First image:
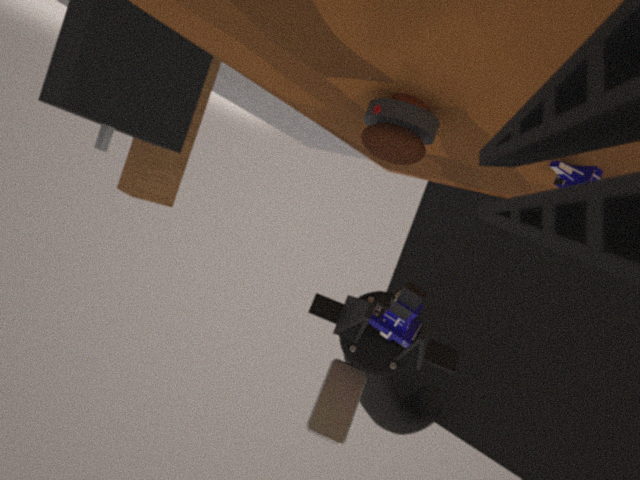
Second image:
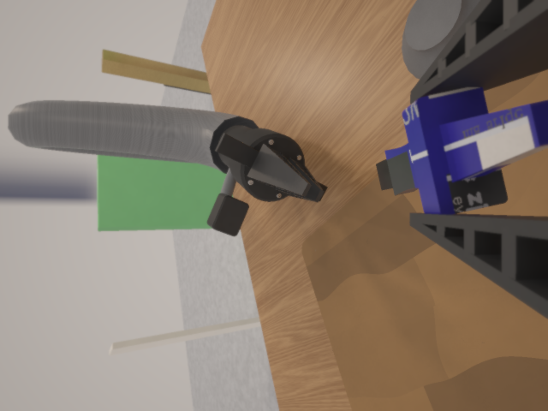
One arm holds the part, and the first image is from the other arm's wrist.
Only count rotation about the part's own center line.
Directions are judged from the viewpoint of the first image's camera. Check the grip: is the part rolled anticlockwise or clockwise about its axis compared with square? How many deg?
12° clockwise
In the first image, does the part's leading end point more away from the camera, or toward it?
toward
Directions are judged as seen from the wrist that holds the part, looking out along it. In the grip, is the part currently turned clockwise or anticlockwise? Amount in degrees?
12° anticlockwise
